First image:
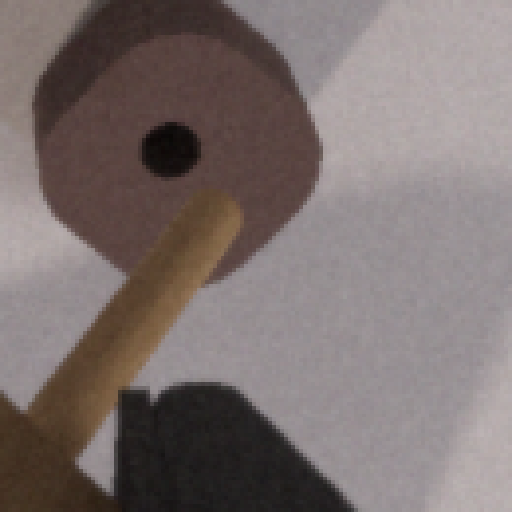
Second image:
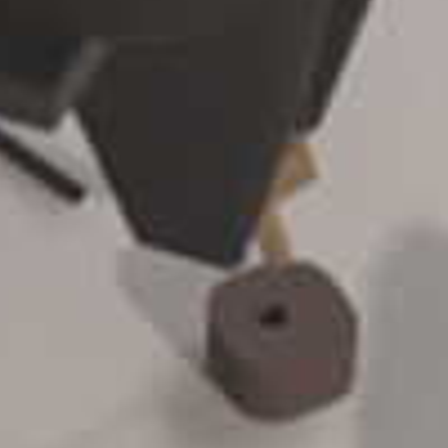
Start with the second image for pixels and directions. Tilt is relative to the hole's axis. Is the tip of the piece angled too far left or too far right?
Too far right
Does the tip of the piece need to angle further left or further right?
Further left
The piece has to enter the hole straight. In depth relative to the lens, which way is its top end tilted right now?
Toward the lens
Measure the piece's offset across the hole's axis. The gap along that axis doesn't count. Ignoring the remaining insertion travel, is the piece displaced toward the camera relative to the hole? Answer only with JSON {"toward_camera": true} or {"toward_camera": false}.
{"toward_camera": false}
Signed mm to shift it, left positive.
0.6 mm
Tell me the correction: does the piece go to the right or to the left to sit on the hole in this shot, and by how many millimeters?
To the left, 0.6 millimeters
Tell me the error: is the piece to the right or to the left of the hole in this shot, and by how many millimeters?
To the right, 0.6 millimeters
